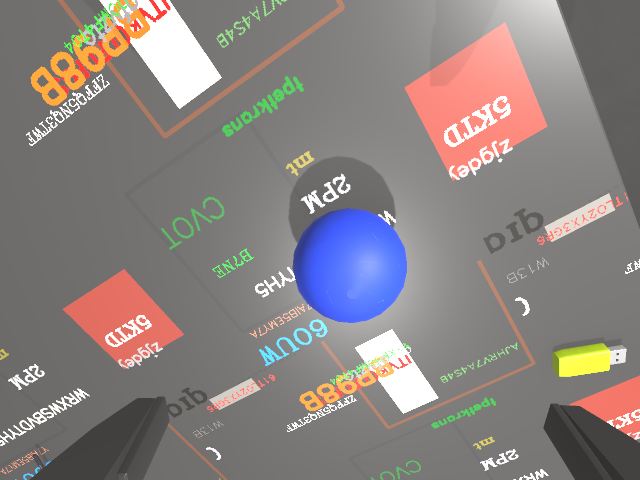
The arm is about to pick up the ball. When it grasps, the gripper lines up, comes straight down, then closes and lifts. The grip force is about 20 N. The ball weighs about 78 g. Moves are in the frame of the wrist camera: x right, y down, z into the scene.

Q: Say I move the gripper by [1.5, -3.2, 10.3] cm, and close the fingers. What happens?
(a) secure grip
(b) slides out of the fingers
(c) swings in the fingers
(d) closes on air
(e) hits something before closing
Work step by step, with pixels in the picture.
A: Open fingertips: [266, 270] and [465, 273]
Their height above the table: 3.6 cm
Way in: clear.
The fingers overlap it by 2.7 cm from their tips.
Width at the pads: 6.1 cm
Once gripped, the pads press on it about 10° from head-on.
Weight: about 78 g
Center of mass: [349, 264], 0.2 cm horizontally from the middle of where it's gripped
The pads can hold that.
Answer: a

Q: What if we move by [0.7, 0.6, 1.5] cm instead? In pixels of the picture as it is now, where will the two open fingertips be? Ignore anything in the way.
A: [206, 405] and [539, 411]

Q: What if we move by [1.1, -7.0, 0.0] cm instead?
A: [206, 165] and [584, 169]

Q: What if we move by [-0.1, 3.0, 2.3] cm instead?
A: [189, 465] and [503, 471]

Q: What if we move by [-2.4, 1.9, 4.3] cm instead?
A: [149, 409] and [423, 414]

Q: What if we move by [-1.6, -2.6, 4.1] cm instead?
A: [166, 296] and [443, 301]

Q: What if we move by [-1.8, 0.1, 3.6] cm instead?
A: [156, 371] and [443, 376]
